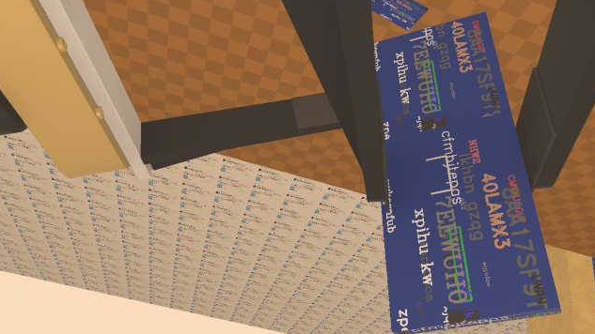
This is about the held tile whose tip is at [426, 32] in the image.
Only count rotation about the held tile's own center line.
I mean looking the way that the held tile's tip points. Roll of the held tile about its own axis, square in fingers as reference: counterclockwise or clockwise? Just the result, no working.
Counterclockwise
